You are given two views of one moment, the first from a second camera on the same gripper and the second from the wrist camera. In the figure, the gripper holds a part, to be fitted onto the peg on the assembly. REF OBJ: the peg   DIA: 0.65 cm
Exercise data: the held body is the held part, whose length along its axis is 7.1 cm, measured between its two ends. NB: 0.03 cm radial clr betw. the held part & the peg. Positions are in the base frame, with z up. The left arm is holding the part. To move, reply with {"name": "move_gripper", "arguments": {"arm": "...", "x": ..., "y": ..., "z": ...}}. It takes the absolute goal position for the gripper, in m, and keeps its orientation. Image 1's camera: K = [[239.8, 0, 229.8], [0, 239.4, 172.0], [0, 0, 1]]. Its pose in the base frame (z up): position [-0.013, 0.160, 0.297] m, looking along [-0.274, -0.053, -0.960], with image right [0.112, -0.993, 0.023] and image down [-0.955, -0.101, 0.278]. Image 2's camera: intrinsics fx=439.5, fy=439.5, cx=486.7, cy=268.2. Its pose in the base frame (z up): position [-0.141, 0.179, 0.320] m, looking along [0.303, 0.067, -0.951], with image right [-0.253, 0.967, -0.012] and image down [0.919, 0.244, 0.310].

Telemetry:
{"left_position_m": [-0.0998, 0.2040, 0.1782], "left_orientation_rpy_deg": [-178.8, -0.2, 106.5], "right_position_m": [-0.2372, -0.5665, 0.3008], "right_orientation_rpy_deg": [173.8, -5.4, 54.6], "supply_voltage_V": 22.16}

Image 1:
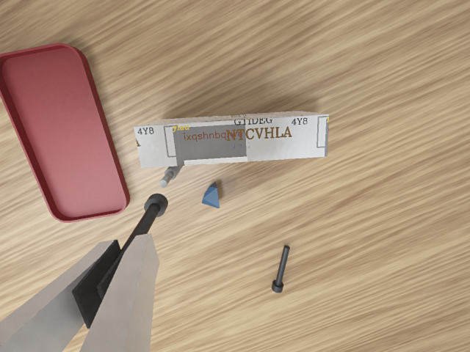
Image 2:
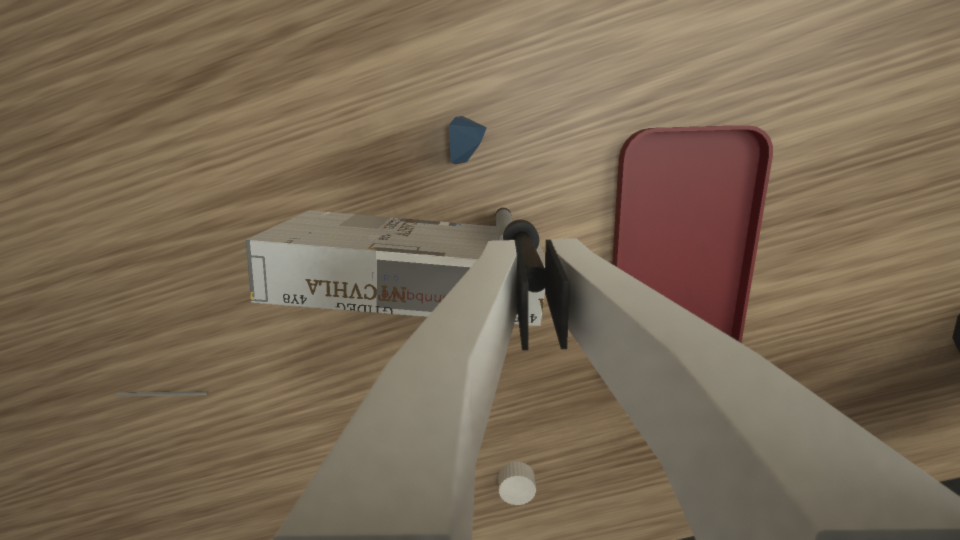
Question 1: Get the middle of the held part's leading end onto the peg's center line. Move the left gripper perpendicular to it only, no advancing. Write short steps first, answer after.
Now at [-0.0998, 0.2040, 0.1782]
Move by [0.0136, -0.0018, 0.0000]
x: -0.0998 + 0.0136 = -0.0862
y: 0.2040 - 0.0018 = 0.2022
z: 0.1782 + 0.0000 = 0.1782
Answer: {"name": "move_gripper", "arguments": {"arm": "left", "x": -0.0862, "y": 0.2022, "z": 0.1782}}
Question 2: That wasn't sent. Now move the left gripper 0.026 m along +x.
{"name": "move_gripper", "arguments": {"arm": "left", "x": -0.0738, "y": 0.2040, "z": 0.1782}}
